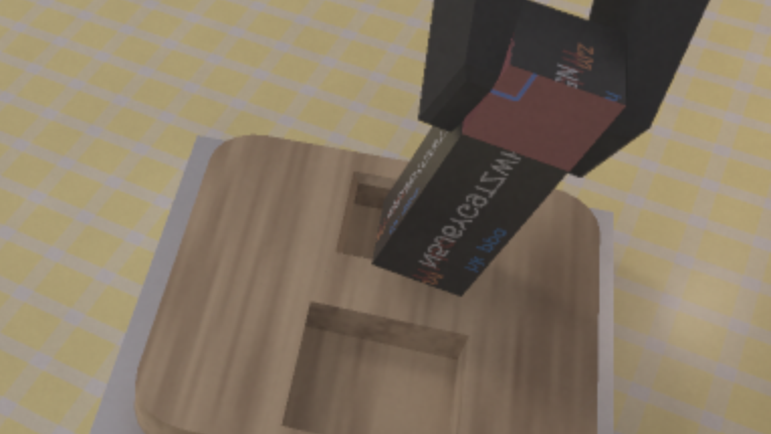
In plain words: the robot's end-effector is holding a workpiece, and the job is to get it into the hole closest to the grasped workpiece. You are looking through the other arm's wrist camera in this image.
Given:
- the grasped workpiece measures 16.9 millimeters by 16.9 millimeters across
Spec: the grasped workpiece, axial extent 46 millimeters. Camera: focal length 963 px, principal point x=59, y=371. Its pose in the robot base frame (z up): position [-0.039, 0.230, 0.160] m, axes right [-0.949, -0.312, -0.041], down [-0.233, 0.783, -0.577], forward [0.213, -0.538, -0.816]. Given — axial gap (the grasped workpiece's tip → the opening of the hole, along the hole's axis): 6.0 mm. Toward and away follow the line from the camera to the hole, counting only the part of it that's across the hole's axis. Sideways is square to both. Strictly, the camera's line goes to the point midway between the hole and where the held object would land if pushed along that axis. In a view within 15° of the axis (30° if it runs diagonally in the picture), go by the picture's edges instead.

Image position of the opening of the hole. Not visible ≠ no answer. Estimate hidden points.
x=404, y=222

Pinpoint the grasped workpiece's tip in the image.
x=421, y=247

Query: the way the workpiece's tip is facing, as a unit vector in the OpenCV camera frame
[-0.15, 0.52, 0.84]

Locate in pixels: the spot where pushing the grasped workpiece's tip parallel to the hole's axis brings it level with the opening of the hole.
x=412, y=269

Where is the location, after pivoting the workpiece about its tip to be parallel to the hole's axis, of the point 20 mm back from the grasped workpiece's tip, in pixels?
x=453, y=166

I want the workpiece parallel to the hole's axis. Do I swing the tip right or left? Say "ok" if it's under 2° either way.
right

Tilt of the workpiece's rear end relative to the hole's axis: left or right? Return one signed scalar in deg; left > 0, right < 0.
-12

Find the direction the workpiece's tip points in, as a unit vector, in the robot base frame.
[0.20, 0.00, -0.98]

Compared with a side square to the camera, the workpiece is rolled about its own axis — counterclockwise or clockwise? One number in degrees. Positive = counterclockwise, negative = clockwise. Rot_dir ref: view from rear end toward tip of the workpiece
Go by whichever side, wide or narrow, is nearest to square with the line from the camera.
19

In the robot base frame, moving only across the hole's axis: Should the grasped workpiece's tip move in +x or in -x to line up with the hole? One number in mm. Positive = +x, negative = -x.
2.9

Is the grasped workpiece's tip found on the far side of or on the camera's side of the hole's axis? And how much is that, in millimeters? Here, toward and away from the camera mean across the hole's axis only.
11.5 mm to the camera's side

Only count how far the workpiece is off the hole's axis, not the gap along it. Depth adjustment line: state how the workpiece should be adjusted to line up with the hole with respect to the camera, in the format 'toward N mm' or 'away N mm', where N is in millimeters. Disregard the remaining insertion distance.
away 11.5 mm

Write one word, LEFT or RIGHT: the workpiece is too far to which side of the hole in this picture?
RIGHT

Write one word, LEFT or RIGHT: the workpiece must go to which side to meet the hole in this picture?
LEFT

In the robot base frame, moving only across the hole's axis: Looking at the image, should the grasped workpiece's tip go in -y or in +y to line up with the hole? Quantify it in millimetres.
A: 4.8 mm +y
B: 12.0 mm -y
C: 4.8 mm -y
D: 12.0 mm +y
B

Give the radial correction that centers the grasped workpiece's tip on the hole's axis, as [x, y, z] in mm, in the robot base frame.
[2.9, -12.0, 0.0]
